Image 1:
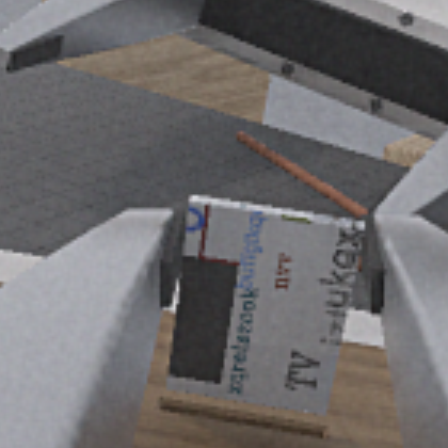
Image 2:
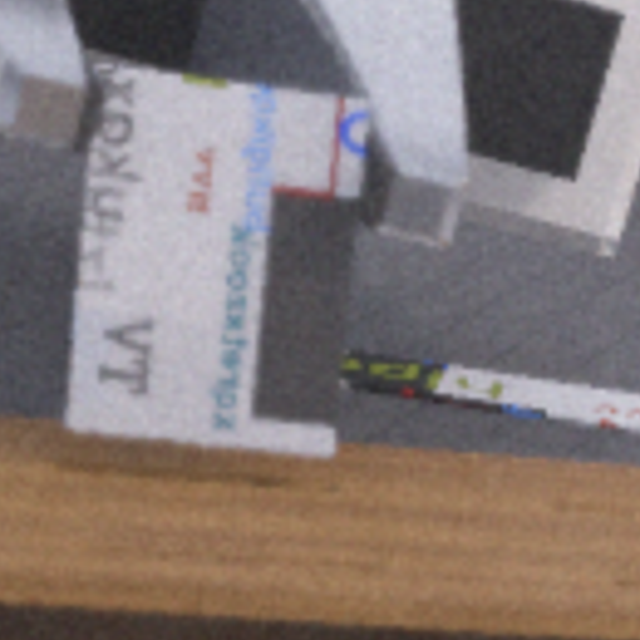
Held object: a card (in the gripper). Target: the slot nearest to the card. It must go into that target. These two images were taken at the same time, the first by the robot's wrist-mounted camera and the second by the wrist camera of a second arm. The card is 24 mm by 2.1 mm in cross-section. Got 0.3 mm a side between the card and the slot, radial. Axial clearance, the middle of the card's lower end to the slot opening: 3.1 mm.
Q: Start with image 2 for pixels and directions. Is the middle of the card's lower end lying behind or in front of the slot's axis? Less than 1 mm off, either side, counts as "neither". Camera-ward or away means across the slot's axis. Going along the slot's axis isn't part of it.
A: neither
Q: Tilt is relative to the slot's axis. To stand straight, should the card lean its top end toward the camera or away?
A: toward
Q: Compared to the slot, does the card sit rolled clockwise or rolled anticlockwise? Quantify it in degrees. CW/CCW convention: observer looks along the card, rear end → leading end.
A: 1° clockwise
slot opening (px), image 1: (242, 417)
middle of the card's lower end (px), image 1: (245, 399)
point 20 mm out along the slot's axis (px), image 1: (264, 295)
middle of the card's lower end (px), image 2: (200, 443)
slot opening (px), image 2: (197, 476)
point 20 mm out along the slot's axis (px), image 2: (218, 258)
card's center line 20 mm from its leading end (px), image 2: (221, 220)
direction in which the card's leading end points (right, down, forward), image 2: [-0.12, 0.97, 0.19]
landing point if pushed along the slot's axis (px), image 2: (197, 476)
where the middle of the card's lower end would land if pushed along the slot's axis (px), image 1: (242, 417)
